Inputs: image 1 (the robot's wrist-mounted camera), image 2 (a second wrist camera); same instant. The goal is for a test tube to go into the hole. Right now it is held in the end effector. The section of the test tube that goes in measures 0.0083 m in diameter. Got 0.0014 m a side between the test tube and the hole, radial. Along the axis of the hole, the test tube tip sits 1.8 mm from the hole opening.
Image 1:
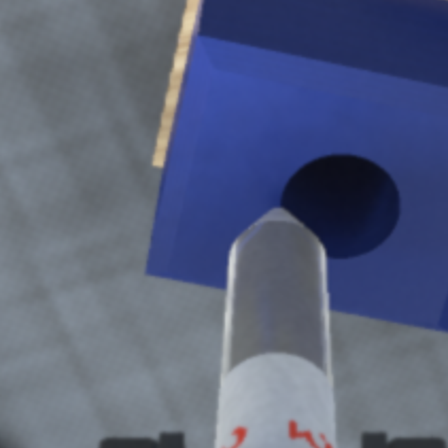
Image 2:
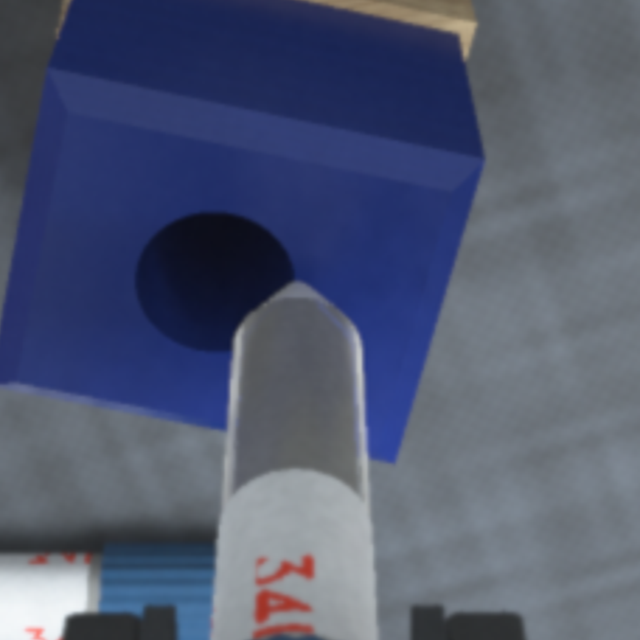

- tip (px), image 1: (277, 217)
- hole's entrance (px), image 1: (340, 207)
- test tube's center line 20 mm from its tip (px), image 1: (276, 349)
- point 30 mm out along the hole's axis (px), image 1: (356, 417)
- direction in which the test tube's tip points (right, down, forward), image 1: [0.00, -0.40, 0.92]
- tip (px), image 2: (298, 295)
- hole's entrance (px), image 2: (215, 283)
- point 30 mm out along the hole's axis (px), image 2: (188, 556)
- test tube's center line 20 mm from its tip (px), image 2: (296, 467)
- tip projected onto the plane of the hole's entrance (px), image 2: (298, 282)
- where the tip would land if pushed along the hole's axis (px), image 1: (278, 207)
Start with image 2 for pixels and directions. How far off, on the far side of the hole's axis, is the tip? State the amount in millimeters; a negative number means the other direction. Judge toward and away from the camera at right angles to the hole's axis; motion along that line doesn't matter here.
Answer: 0
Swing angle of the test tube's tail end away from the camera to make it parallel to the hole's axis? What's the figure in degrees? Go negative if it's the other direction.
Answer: 0.0
